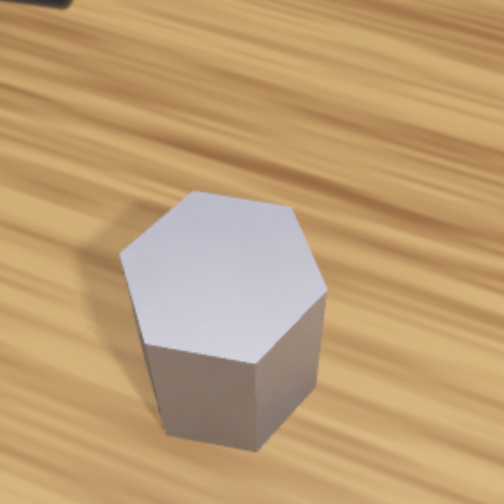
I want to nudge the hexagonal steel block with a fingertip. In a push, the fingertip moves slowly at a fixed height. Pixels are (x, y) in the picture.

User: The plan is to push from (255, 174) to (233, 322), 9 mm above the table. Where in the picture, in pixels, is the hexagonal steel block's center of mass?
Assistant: (225, 326)

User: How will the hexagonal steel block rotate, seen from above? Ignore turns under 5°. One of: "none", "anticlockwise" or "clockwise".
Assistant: none
